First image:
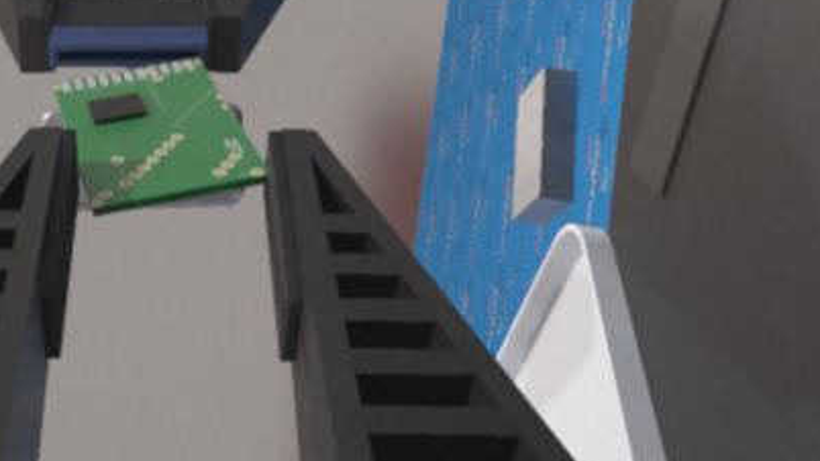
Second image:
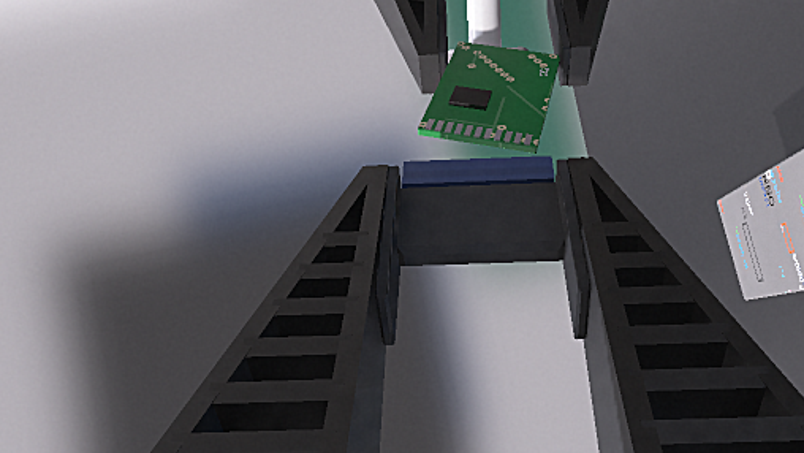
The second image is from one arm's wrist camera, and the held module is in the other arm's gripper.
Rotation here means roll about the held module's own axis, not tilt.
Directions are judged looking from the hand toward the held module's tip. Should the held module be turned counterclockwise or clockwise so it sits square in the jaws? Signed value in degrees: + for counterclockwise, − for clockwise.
-4
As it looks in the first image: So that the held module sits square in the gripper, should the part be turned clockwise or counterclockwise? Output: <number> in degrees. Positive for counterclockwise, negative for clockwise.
-4
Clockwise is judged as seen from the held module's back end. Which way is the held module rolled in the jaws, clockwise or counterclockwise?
counterclockwise
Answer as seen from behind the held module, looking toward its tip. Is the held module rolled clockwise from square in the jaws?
no
